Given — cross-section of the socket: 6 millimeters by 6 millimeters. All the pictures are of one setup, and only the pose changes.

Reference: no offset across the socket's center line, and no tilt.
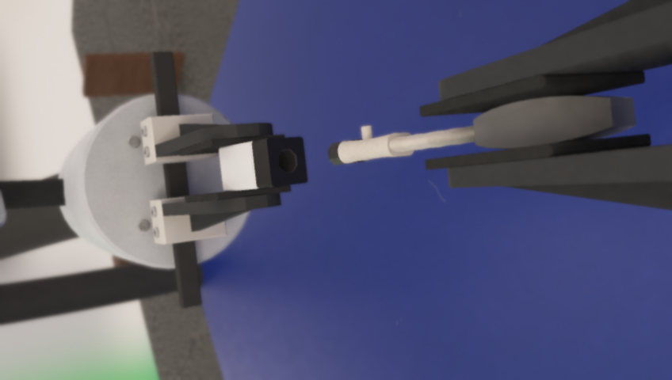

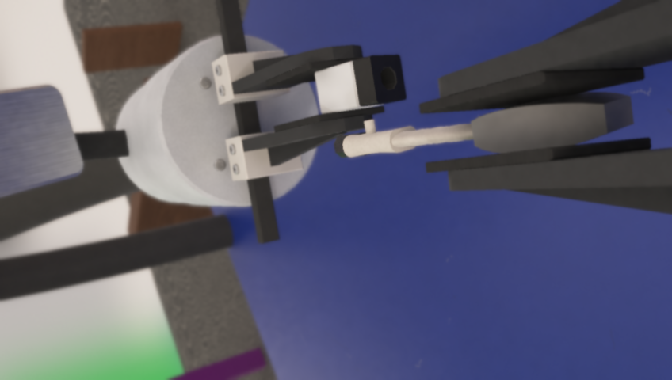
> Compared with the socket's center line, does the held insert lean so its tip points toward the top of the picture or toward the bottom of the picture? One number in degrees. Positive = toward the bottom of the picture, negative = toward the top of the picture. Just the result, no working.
-1
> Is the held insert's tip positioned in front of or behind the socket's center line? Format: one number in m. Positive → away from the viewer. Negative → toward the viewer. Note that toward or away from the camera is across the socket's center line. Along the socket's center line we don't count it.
-0.0257
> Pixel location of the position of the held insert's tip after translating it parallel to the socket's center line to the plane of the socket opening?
(337, 147)
